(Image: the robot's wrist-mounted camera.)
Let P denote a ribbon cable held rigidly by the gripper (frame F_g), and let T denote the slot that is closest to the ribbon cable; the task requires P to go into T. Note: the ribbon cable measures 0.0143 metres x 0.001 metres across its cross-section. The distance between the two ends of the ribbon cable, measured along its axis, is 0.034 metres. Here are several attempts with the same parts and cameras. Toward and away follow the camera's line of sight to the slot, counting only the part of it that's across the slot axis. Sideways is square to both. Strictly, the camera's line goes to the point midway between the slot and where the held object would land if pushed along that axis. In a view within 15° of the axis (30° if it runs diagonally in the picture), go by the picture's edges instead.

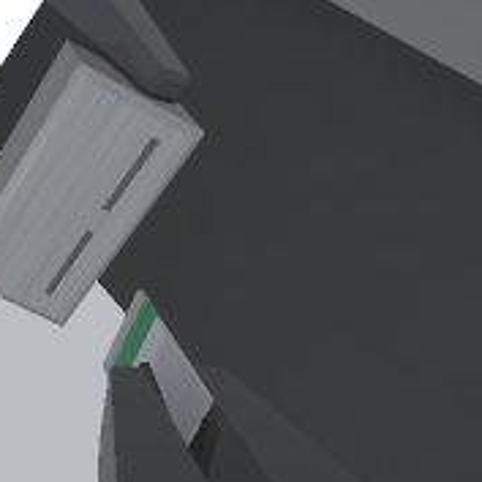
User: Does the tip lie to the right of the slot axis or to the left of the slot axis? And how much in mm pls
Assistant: right, 5 mm
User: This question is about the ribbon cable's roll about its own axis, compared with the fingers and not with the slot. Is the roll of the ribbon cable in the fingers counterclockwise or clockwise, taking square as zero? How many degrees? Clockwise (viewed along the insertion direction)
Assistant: clockwise, 18°
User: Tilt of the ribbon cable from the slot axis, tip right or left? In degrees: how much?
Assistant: left, 4°
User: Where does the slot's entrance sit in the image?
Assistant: [69, 264]
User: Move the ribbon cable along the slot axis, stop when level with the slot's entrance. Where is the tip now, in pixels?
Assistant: [95, 255]
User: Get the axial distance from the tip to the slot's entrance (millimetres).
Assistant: 27 mm

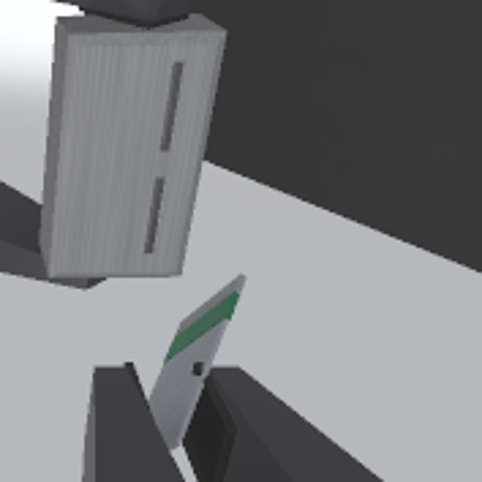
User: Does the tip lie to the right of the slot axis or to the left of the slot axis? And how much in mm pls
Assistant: right, 1 mm
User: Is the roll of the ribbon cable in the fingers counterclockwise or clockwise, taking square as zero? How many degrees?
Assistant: clockwise, 24°
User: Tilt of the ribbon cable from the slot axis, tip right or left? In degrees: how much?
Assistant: right, 31°
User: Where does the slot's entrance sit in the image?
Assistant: [154, 217]
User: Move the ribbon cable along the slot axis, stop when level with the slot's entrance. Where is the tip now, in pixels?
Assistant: [164, 222]
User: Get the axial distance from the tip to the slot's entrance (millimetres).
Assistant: 31 mm

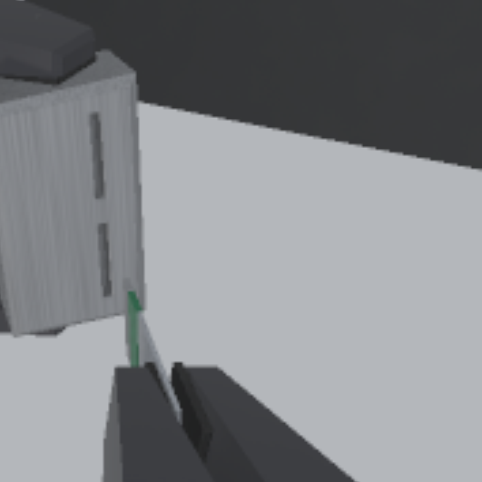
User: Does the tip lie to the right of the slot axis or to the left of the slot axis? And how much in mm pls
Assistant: left, 2 mm
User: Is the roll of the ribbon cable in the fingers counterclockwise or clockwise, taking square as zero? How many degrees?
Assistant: counterclockwise, 10°
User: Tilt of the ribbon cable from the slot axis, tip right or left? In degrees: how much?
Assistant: right, 5°
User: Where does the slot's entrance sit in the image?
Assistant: [105, 261]
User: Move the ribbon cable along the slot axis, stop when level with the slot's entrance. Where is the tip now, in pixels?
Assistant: [95, 262]
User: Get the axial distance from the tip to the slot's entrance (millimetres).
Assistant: 20 mm

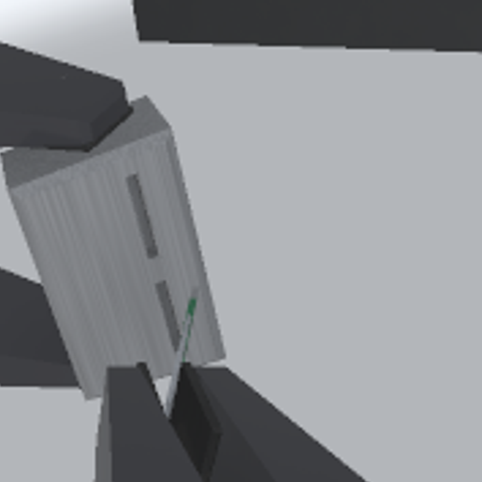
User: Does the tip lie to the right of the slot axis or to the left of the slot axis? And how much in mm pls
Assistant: right, 2 mm
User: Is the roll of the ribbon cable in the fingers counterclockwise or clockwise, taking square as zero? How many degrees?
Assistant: clockwise, 1°
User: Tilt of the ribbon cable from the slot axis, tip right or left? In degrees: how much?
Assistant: right, 16°
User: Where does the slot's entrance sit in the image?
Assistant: [171, 318]
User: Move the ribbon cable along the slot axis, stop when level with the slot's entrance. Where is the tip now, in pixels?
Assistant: [175, 301]
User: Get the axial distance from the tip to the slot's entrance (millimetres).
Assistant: 8 mm

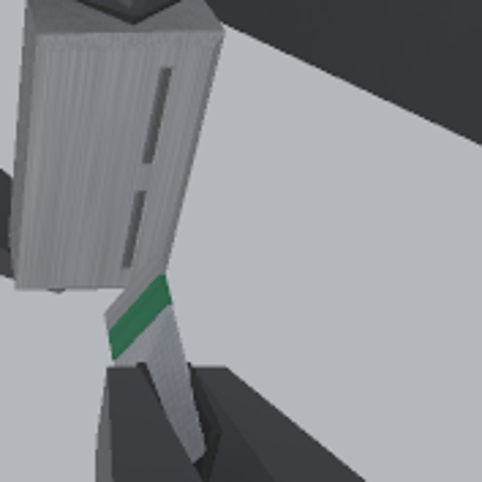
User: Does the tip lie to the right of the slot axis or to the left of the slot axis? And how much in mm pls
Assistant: left, 3 mm
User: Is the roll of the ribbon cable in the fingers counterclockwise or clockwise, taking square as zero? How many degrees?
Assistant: clockwise, 22°
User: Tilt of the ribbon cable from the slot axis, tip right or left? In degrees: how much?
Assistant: right, 3°
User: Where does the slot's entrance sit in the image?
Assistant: [134, 232]
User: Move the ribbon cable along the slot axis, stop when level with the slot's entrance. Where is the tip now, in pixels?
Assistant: [117, 240]
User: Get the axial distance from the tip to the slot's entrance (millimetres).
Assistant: 12 mm

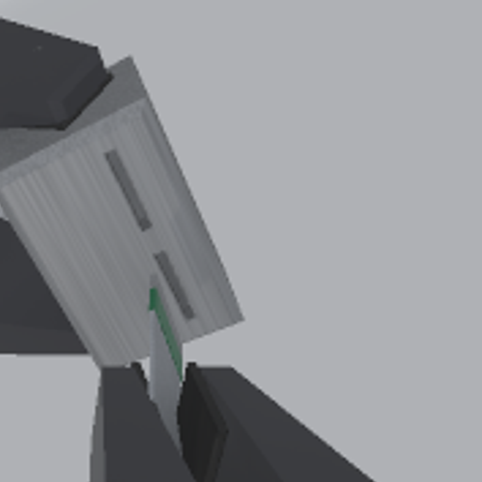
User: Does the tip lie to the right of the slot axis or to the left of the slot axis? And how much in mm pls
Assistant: left, 2 mm
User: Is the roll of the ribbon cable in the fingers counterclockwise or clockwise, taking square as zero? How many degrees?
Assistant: counterclockwise, 26°
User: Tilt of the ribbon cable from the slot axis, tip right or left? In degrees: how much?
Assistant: right, 8°
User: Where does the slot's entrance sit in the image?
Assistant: [176, 287]
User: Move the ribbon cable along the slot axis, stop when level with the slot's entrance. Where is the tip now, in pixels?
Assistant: [160, 288]
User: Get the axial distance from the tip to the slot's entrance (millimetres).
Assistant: 6 mm
